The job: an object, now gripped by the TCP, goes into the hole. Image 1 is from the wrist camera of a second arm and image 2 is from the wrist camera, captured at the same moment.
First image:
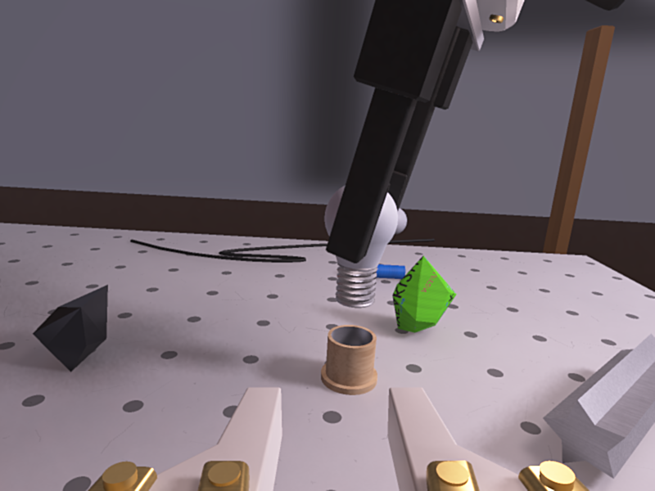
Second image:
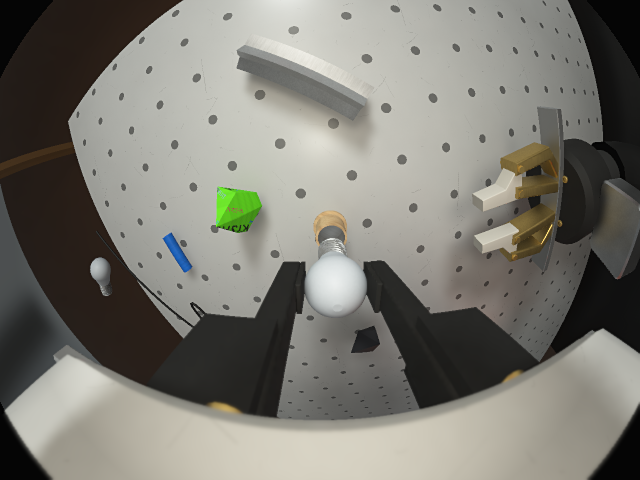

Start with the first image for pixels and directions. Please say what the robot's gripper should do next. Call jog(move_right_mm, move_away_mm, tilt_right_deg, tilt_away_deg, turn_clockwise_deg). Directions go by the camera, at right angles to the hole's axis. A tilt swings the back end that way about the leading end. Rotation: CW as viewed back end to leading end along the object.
jog(0.1, -0.4, 0, 0, 0)
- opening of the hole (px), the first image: (352, 335)
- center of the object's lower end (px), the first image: (354, 300)
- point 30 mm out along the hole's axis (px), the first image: (357, 270)
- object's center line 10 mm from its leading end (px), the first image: (356, 278)
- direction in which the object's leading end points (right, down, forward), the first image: [-0.05, 0.96, 0.27]
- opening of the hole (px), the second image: (331, 238)
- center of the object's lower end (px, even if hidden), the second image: (332, 250)
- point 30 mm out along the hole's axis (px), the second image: (333, 261)
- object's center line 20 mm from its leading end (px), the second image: (333, 268)
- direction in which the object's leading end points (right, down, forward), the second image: [0.00, -0.44, 0.90]
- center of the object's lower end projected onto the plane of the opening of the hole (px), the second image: (330, 238)
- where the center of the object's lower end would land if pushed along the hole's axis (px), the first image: (352, 335)
